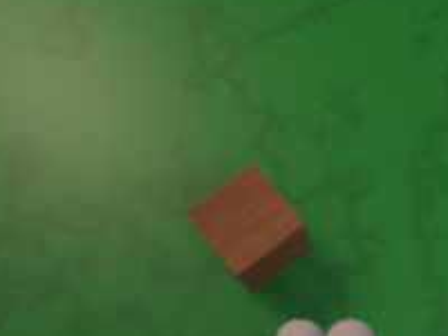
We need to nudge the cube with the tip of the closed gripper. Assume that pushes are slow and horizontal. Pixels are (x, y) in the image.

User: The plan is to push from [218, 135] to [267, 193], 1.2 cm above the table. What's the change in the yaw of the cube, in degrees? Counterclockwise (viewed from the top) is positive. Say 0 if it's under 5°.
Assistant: -42
